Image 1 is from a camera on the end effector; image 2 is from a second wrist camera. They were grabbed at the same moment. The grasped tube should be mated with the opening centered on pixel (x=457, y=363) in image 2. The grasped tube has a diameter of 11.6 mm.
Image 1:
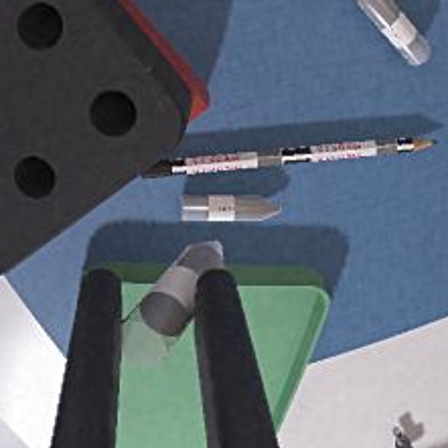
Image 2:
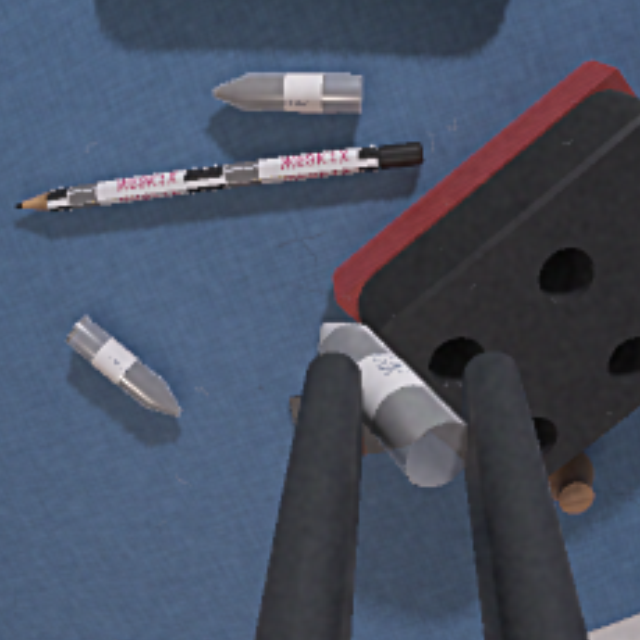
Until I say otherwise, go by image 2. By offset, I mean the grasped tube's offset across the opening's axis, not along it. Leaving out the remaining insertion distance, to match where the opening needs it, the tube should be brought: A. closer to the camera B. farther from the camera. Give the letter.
B
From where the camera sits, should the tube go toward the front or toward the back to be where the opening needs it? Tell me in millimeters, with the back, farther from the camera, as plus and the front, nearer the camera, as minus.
+35.6 mm
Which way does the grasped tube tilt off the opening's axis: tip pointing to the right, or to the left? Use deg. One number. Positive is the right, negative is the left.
-17
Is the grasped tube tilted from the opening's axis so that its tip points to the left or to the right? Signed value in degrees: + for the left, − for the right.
17
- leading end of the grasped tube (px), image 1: [216, 245]
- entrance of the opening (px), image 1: [112, 113]
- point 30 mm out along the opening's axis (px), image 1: [89, 141]
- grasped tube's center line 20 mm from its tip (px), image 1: [188, 282]
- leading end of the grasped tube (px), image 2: [327, 328]
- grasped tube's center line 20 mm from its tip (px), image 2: [368, 375]
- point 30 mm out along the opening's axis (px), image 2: [487, 430]
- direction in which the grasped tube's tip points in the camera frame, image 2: [-0.44, -0.31, 0.84]
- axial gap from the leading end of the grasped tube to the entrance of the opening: 29.3 mm
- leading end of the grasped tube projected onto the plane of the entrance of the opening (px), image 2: [319, 270]
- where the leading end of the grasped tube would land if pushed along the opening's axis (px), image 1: [219, 202]
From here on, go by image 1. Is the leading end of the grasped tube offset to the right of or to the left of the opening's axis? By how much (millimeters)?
right, 40.6 mm
